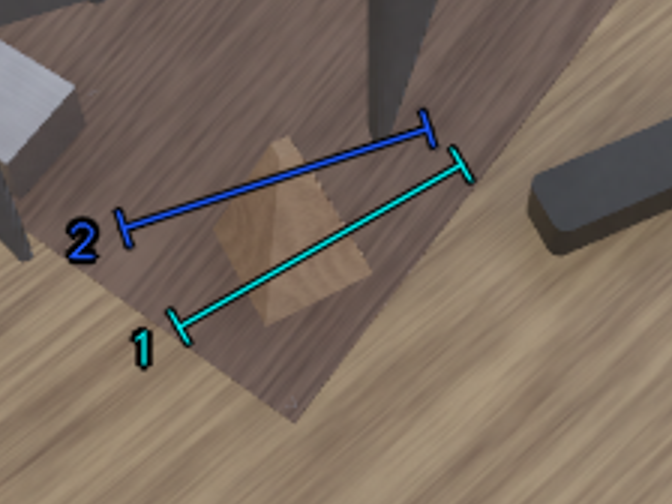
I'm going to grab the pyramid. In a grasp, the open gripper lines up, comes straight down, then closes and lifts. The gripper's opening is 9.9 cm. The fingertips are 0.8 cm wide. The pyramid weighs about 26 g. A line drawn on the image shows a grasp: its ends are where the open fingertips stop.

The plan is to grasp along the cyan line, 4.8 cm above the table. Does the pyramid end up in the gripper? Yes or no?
No
